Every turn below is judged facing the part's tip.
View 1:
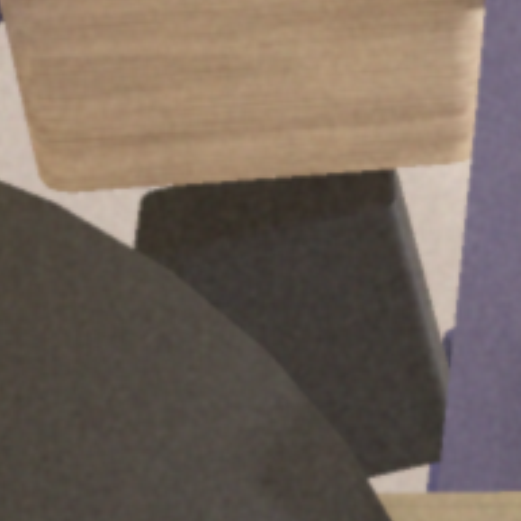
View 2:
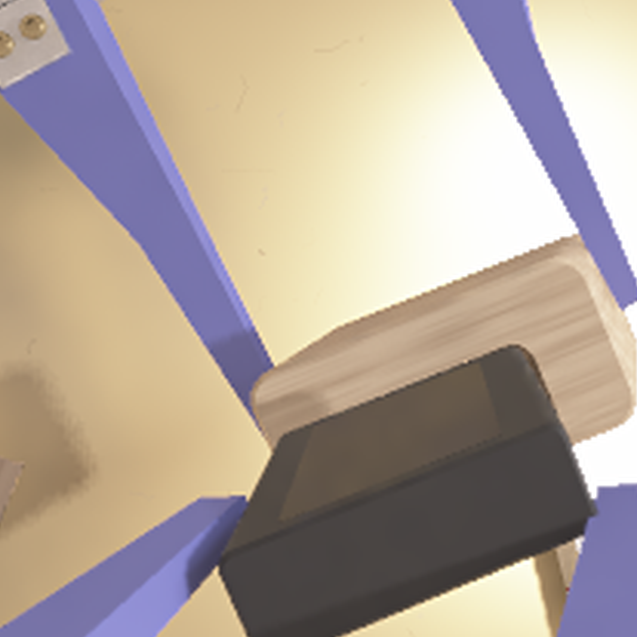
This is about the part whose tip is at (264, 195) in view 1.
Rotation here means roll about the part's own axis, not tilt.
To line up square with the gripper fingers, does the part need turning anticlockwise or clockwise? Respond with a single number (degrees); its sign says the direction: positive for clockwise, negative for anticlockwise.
-18
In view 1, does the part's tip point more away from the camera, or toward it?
Toward
